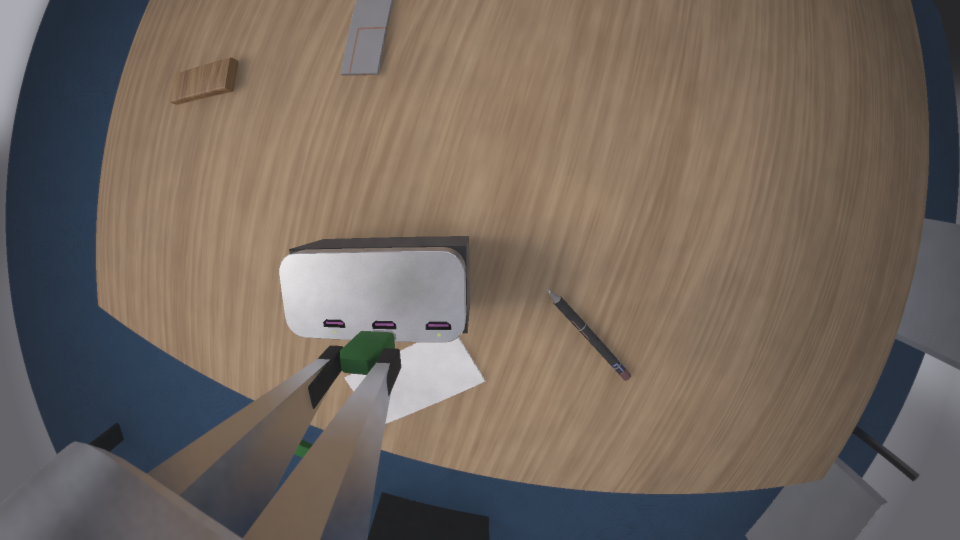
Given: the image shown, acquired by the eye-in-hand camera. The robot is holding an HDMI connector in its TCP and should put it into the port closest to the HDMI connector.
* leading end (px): (383, 334)
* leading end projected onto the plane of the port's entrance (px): (393, 318)

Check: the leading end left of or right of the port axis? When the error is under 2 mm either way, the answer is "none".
right

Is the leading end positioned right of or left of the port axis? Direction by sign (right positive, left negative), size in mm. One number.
6.1

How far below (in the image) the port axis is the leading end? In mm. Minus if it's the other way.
-3.9

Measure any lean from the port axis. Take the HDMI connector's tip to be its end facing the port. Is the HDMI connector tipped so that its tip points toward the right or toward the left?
Its tip points toward the right.

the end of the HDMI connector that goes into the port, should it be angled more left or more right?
left
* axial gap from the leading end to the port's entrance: 23.5 mm
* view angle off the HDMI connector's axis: 28°
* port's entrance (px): (384, 325)

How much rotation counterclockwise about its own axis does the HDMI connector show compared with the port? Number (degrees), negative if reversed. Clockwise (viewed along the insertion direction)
0
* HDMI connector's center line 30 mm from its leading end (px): (361, 358)
